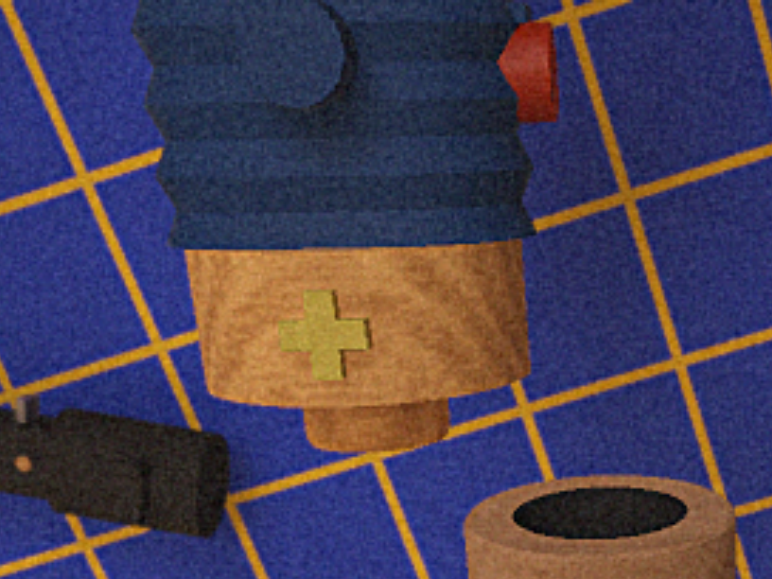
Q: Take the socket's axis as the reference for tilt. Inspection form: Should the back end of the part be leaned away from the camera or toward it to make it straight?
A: The back end should be leaned 2° toward the camera.
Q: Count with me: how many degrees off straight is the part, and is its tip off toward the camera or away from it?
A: 2 degrees, toward the camera.
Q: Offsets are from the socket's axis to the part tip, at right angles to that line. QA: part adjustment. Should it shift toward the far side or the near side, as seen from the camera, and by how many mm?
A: Near side, 25.7 mm
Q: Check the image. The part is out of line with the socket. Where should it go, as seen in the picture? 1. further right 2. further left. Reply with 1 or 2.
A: 1
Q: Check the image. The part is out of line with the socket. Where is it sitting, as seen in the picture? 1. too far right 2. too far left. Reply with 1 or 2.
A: 2
